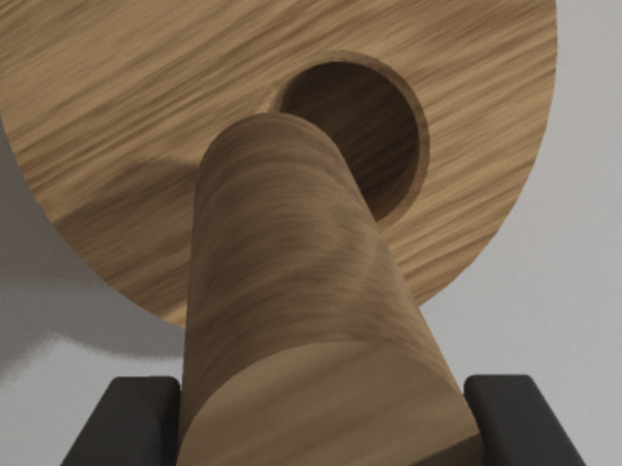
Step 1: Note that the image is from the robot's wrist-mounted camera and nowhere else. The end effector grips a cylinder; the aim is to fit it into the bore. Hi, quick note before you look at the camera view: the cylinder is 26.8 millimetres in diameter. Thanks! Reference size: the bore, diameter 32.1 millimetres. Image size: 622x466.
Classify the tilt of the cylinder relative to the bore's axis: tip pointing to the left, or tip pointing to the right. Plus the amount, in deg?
10° left
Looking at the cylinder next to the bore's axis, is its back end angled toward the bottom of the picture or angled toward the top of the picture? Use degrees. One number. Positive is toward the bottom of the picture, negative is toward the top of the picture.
6
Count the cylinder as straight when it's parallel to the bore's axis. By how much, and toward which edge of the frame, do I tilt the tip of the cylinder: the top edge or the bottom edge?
6° toward the bottom edge
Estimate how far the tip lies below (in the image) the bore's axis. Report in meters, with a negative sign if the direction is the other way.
0.004
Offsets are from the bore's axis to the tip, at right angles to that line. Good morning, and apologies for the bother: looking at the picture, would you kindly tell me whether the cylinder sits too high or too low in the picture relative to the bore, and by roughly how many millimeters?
Too low, by 4 mm
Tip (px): x=273, y=195
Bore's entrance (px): x=338, y=151
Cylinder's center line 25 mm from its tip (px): x=281, y=237
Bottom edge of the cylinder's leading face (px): x=274, y=271
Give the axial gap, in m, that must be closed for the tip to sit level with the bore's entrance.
Hard to tell from nearly end-on: roughly 0.026 to 0.048 m. A side view would help.
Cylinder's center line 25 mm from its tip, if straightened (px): x=252, y=220
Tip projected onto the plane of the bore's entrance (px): x=292, y=172
